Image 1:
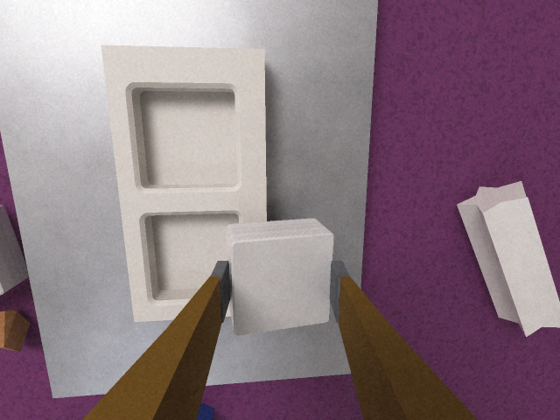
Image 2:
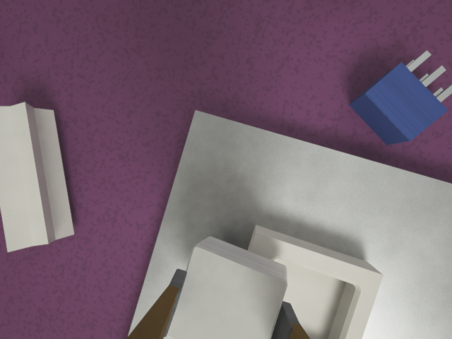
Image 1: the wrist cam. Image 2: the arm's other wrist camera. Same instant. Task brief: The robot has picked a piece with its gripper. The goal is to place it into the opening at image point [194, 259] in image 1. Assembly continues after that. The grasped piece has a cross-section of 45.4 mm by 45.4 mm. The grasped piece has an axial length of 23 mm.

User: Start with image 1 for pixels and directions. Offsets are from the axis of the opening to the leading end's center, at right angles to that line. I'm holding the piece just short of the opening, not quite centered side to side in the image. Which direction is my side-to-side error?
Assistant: Rightward.

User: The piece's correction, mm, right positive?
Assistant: -39 mm

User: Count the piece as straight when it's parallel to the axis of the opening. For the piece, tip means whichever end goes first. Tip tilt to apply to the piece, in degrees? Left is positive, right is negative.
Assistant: -8°

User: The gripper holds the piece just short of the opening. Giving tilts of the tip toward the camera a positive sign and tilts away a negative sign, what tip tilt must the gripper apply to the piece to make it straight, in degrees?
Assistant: -2°

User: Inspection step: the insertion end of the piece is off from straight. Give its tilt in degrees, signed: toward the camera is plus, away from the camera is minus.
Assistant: 2°
